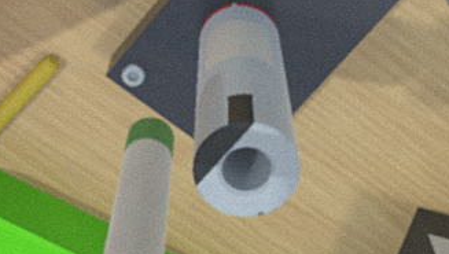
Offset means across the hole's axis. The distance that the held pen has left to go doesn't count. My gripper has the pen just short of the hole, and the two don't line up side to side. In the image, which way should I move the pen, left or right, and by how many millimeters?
Right, 18.6 mm

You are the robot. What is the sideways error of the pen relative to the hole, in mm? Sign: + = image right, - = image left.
-18.6 mm

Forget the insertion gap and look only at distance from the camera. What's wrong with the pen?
Too close to the camera.

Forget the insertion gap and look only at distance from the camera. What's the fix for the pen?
Move it away from the camera.

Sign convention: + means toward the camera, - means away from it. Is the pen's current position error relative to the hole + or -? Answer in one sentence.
The error is +.
